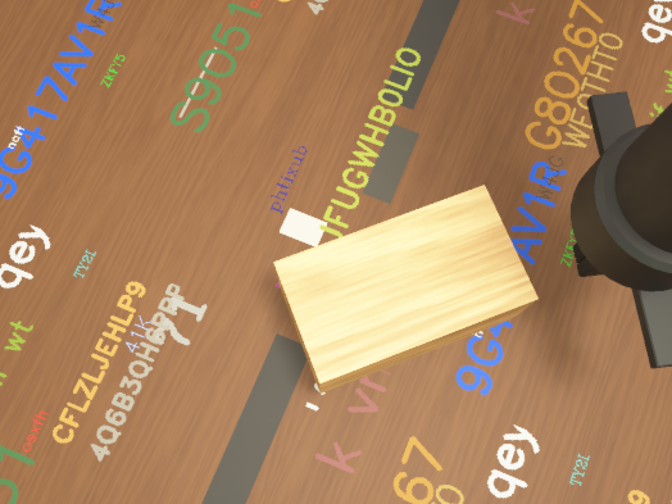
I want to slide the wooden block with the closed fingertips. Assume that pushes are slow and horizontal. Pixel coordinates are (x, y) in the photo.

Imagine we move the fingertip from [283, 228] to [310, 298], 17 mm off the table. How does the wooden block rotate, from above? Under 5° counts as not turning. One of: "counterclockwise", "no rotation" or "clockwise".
counterclockwise
